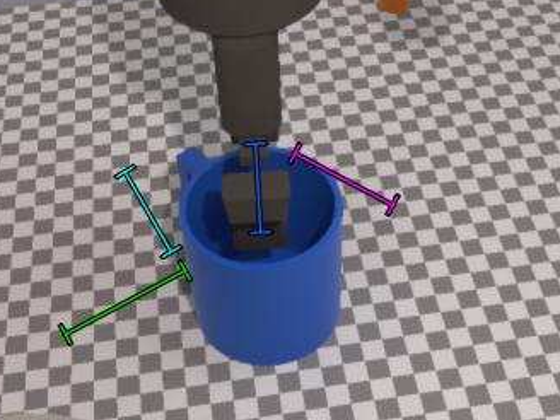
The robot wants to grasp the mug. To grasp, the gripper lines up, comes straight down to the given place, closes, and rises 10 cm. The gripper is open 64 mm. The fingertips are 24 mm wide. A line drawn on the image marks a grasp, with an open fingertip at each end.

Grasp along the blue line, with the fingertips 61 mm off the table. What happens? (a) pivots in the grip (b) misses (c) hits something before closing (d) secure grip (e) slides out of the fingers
d
